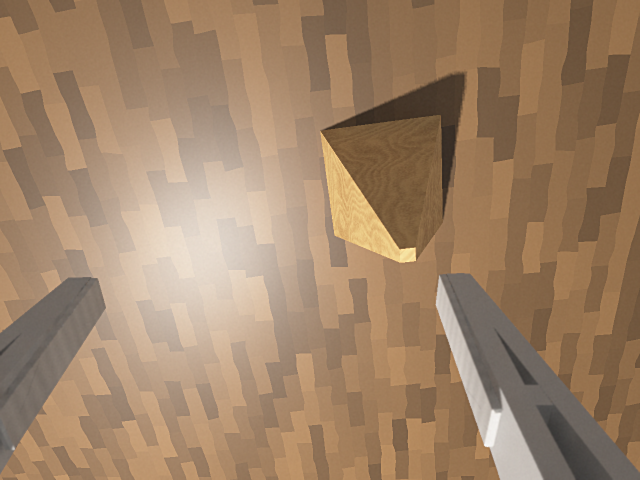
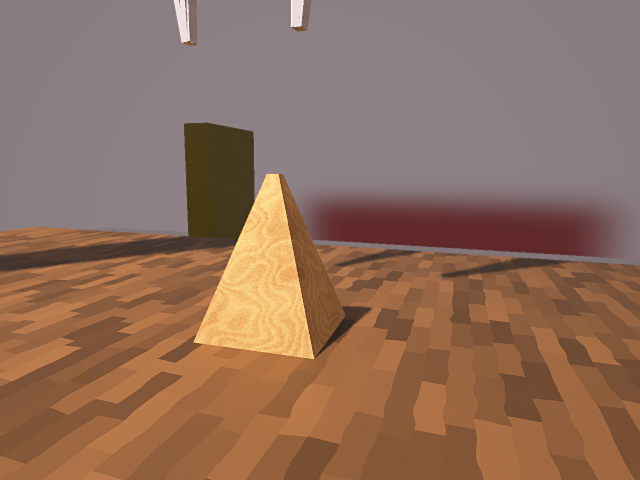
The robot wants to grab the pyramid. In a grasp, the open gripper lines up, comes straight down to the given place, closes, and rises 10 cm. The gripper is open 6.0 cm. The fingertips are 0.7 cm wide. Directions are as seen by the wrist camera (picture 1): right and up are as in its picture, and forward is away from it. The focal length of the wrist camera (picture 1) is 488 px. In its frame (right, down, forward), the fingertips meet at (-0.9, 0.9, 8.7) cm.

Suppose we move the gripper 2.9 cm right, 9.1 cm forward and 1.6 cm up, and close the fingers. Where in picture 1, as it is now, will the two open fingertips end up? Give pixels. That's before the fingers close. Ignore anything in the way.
(292, 221) and (456, 219)

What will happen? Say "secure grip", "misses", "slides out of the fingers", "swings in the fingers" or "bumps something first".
secure grip

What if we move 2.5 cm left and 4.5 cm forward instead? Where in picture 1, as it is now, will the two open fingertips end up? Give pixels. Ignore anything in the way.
(82, 274) and (303, 272)
